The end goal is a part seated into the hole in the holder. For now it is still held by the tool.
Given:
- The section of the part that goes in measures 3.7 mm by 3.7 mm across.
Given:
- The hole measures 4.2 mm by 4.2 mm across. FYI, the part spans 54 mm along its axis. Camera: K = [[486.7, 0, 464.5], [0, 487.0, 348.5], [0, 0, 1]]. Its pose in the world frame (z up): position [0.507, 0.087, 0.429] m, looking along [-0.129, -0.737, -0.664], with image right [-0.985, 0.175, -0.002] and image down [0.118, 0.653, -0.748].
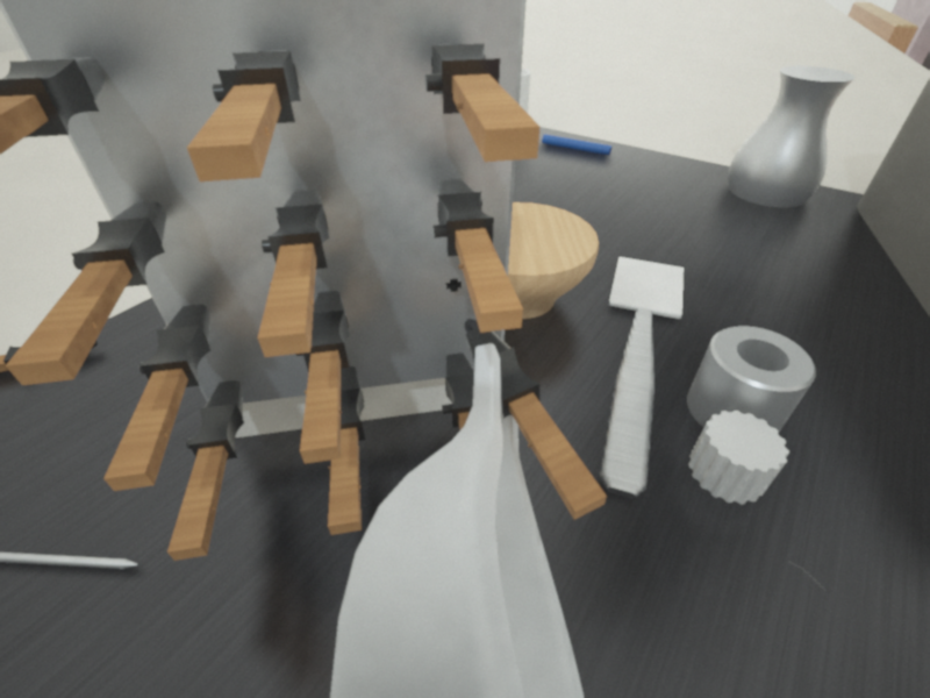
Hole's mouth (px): (453, 285)
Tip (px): (468, 321)
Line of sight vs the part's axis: 49 degrees
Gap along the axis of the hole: 11.1 mm
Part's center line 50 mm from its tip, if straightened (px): (519, 493)
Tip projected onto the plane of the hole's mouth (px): (461, 296)
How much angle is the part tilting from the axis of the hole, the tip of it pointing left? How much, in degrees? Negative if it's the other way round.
13
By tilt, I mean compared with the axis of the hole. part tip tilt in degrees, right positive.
-13
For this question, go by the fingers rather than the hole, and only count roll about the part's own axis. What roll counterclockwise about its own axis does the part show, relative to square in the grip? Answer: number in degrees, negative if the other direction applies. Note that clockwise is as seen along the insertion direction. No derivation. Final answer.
-8
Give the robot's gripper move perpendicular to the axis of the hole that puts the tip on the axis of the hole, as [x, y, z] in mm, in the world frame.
[1.9, 0.0, 3.7]
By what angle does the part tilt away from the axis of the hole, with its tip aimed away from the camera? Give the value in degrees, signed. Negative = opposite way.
-8
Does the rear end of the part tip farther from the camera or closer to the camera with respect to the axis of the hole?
Farther
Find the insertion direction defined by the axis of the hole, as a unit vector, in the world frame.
[0.00, -1.00, 0.00]
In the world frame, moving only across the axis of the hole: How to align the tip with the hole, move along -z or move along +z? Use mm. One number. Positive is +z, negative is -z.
3.7
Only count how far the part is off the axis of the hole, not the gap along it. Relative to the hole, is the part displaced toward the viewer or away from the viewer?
Away from the viewer
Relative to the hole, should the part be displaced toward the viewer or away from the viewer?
Toward the viewer
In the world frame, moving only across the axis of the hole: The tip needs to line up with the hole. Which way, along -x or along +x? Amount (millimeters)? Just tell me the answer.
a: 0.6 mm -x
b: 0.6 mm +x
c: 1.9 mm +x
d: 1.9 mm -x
c
